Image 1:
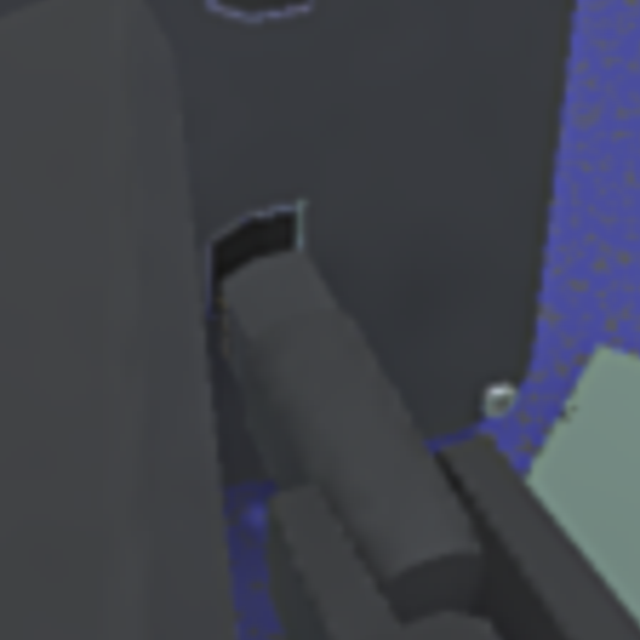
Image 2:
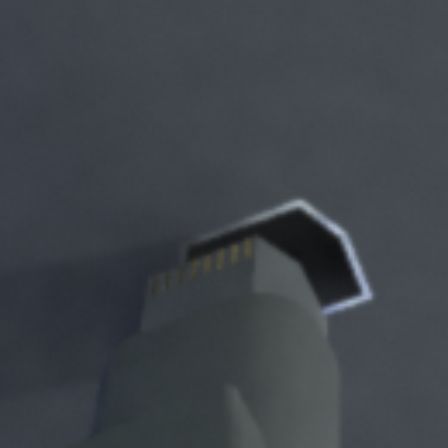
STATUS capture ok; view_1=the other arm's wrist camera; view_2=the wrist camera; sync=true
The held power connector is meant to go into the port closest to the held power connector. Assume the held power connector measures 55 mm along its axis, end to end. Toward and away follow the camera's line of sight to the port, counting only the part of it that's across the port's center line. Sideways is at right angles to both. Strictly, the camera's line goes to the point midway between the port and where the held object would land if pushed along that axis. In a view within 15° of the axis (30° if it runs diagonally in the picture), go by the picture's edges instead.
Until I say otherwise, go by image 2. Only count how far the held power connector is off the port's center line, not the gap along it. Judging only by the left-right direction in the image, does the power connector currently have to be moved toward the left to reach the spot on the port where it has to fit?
No
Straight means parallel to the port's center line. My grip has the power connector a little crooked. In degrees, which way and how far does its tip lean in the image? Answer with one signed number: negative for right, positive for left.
-3°
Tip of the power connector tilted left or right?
Right
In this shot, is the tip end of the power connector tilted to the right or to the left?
It's tilted to the right.
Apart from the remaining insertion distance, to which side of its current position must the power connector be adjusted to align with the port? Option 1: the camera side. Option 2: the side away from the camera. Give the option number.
1
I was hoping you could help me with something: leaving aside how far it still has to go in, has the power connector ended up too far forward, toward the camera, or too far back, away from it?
back
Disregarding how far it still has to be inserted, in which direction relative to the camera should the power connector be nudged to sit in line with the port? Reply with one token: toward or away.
toward
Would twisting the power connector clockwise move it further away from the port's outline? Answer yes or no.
No
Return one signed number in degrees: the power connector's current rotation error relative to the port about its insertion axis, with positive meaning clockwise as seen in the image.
-3
